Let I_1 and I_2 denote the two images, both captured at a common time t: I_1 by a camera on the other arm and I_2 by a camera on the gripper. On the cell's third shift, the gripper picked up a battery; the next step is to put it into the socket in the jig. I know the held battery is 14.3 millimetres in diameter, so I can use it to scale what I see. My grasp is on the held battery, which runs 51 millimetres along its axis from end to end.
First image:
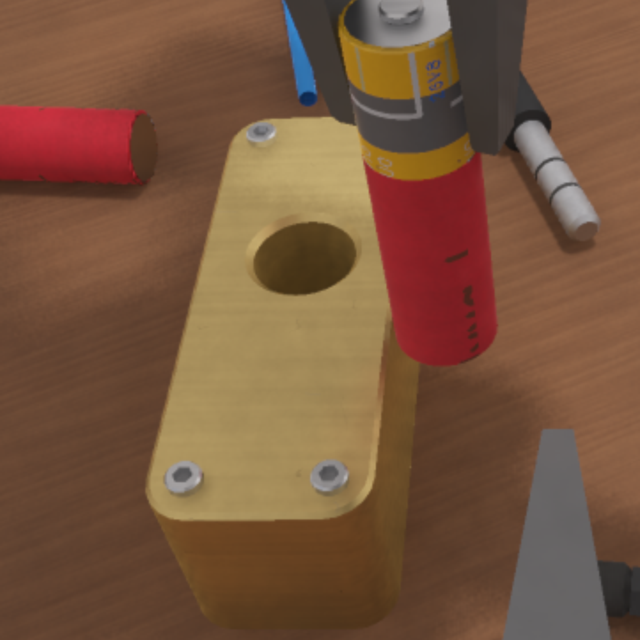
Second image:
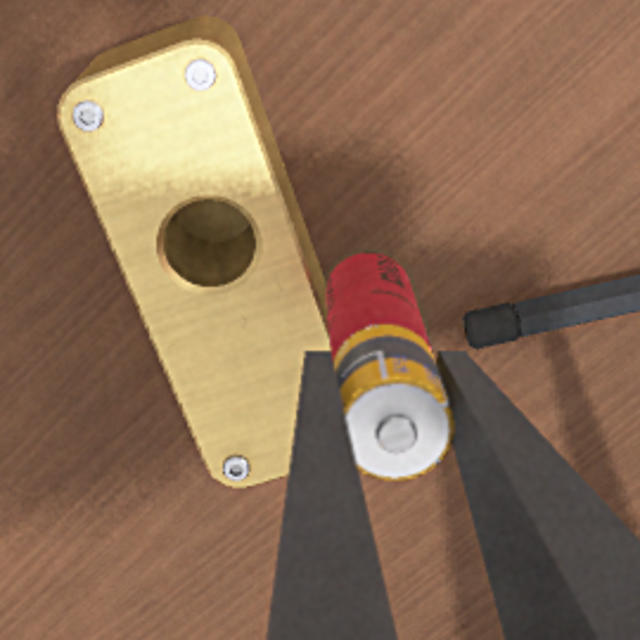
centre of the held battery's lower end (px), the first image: (446, 330)
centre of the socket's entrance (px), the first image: (303, 252)
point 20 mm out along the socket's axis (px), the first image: (278, 148)
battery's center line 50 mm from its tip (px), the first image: (402, 13)
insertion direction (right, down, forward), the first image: [0.06, 0.64, 0.77]
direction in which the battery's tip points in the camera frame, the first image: [0.08, 0.67, 0.74]
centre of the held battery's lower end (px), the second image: (367, 292)
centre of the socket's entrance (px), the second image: (209, 246)
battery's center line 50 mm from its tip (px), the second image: (395, 431)
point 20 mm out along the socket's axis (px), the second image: (202, 290)
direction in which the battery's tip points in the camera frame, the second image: [0.05, -0.36, 0.93]
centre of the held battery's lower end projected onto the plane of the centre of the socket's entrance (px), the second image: (367, 291)
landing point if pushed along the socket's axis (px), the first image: (447, 332)
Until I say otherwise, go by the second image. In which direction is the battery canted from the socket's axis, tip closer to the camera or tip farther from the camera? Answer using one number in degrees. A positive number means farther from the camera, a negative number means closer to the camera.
2.0
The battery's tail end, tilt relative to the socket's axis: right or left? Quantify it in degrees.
left, 1.4 degrees
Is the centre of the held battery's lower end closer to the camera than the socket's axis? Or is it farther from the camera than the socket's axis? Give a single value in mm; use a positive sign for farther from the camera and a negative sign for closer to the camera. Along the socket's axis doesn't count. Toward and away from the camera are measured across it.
10.0
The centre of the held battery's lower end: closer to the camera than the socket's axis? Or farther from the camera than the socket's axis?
farther
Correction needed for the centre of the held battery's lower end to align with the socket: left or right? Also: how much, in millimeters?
left, 26.0 mm
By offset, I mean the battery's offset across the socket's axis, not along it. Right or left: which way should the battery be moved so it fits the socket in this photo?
left
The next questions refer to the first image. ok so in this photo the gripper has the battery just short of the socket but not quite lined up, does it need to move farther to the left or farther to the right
farther to the left
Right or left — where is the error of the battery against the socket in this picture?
Right
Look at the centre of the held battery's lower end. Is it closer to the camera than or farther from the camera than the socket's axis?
closer
